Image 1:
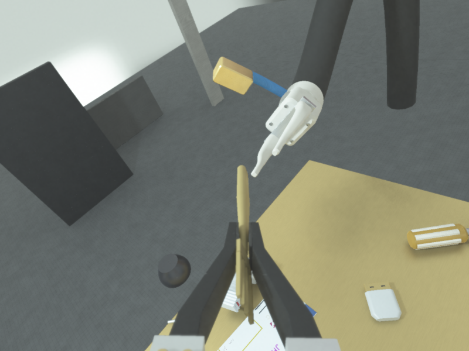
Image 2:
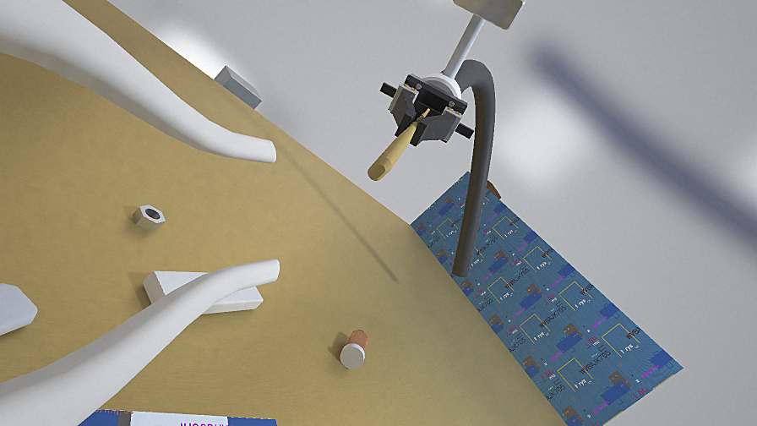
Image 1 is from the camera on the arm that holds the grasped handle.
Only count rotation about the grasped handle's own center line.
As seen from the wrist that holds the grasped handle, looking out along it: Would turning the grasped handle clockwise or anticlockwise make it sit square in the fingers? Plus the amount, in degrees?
Clockwise, 19°
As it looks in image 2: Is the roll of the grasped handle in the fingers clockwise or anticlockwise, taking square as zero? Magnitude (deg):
Clockwise, 19°
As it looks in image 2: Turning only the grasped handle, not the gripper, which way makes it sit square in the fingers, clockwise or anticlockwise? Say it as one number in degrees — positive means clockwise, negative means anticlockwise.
-19
